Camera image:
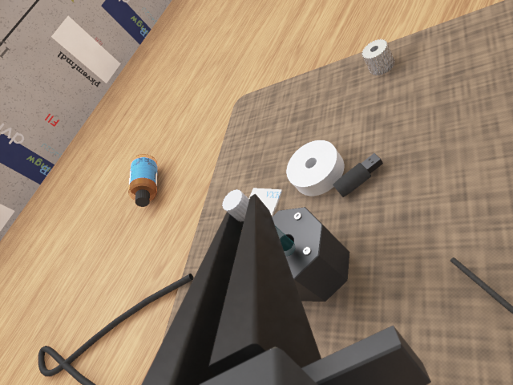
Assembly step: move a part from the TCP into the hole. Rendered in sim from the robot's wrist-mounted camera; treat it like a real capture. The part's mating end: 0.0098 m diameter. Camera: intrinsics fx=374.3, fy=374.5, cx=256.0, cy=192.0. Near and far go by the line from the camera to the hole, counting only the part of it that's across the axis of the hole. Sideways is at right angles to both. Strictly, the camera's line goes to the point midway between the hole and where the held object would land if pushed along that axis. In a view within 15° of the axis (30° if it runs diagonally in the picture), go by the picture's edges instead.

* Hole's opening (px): x=286, y=242
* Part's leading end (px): x=288, y=249
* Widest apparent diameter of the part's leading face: 15 px
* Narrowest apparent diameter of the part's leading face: 11 px
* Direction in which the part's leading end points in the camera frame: [0.57, 0.54, 0.62]
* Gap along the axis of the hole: 4.0 mm
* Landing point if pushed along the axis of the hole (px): x=292, y=251
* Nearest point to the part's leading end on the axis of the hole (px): x=282, y=239
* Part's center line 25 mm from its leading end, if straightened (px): x=266, y=230

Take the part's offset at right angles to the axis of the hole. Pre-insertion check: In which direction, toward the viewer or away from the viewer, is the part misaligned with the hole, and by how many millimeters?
Toward the viewer, 8.3 mm

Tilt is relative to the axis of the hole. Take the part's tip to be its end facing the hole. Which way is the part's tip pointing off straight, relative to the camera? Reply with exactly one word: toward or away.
toward
